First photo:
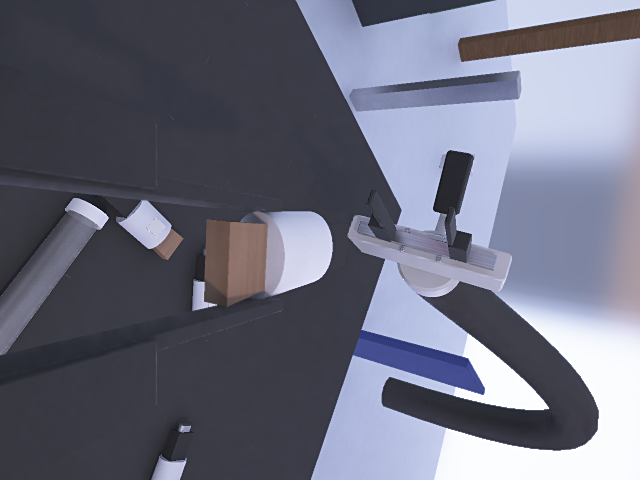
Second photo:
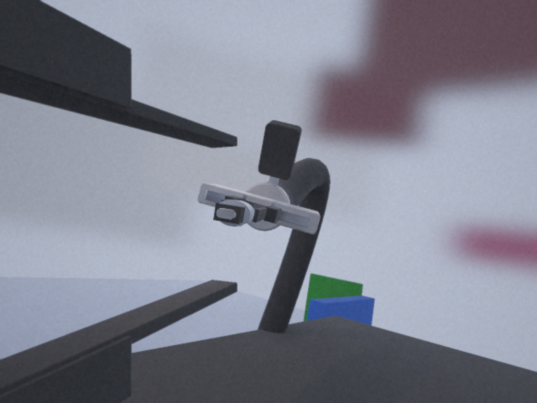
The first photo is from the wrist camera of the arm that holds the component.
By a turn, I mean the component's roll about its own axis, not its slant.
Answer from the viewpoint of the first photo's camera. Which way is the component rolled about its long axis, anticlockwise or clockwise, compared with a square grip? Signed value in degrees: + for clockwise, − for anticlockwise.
6
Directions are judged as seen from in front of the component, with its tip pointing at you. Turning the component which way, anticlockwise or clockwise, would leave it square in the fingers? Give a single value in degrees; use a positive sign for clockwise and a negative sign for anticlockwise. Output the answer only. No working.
6
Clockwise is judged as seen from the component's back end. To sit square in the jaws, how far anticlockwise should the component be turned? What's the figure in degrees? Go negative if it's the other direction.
6
